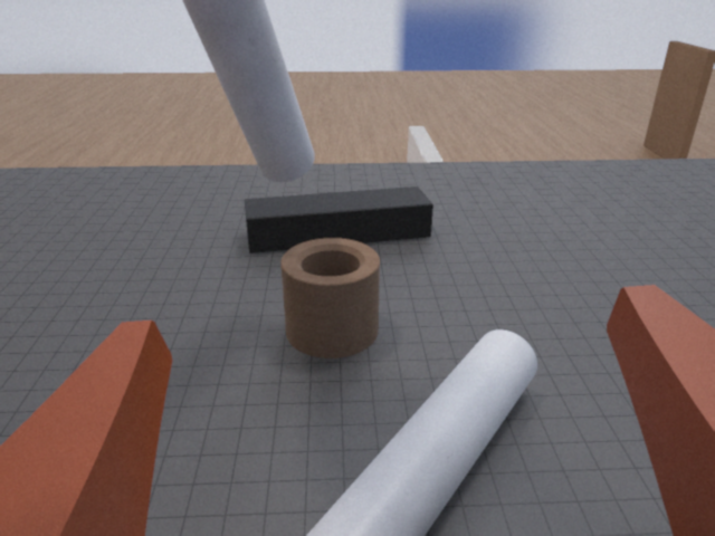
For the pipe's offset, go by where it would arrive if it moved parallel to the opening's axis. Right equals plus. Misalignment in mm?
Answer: -15.6 mm
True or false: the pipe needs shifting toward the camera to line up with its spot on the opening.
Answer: True
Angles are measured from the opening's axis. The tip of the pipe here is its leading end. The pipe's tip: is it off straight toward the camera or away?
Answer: Away, by 29°.
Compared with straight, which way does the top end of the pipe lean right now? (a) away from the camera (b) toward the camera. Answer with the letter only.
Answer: b
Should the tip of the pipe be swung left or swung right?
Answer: It should be swung left.
